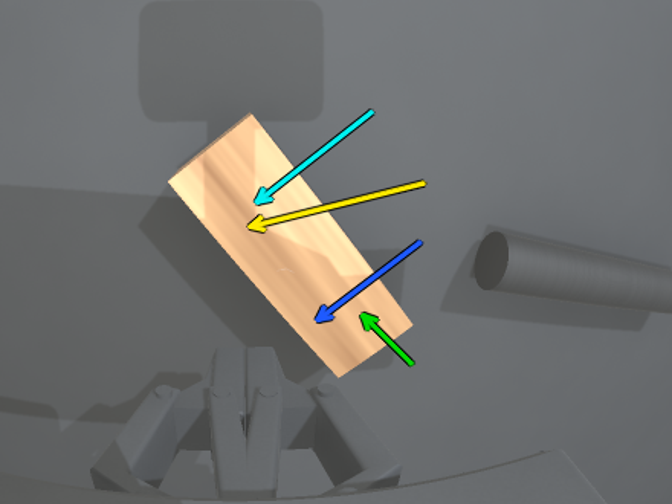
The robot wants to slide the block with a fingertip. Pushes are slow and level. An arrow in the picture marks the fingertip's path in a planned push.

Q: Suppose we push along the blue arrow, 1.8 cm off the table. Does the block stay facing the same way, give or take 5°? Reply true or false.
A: false
